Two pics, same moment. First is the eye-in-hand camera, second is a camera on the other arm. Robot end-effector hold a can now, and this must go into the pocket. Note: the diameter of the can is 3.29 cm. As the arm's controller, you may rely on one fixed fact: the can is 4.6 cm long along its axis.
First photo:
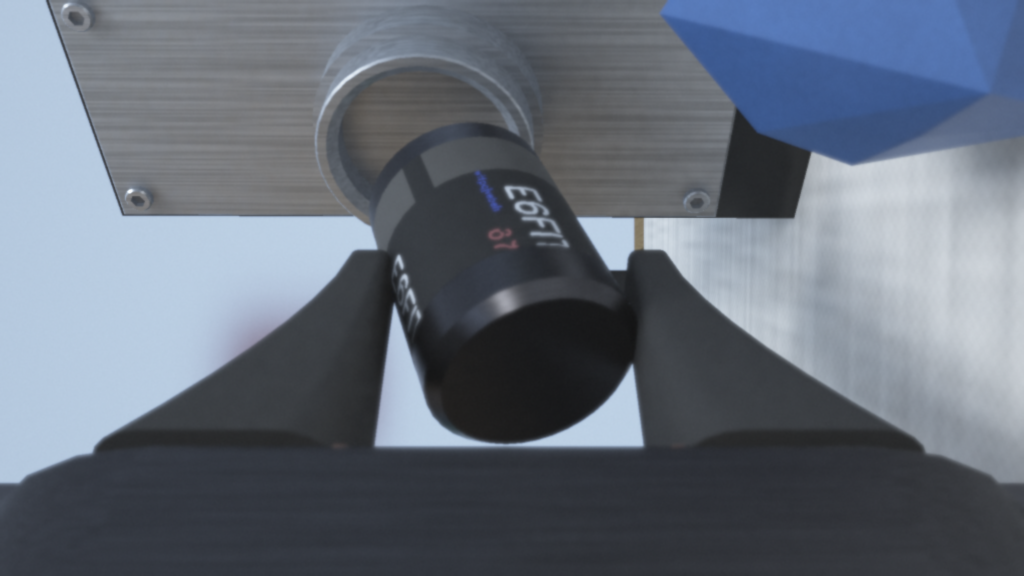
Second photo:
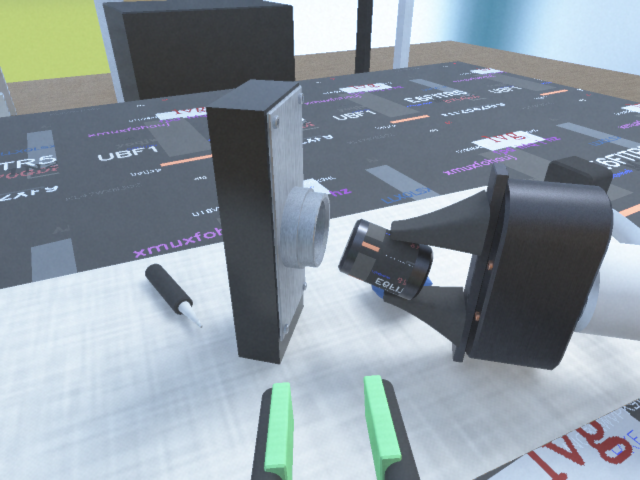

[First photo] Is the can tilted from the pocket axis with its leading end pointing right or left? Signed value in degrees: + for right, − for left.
-18

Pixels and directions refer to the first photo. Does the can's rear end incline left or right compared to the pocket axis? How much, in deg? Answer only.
18° right

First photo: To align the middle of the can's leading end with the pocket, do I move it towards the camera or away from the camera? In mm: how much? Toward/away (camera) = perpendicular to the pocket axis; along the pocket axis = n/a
2 mm away
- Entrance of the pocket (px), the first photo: (424, 157)
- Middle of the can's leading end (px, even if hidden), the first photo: (456, 197)
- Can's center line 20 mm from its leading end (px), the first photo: (487, 263)
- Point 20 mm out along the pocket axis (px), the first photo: (415, 216)
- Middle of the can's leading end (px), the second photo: (347, 243)
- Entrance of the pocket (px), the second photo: (322, 230)
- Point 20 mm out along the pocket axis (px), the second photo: (356, 234)
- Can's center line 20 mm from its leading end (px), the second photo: (379, 257)
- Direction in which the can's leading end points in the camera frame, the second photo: [-0.92, -0.38, 0.03]
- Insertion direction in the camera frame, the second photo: [-0.97, -0.12, 0.19]
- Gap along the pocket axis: 15 mm
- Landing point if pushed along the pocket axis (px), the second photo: (322, 240)
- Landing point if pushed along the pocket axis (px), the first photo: (460, 154)

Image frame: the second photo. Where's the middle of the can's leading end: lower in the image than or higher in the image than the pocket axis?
Lower

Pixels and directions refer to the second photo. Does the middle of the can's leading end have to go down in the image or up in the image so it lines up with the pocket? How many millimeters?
6 mm up
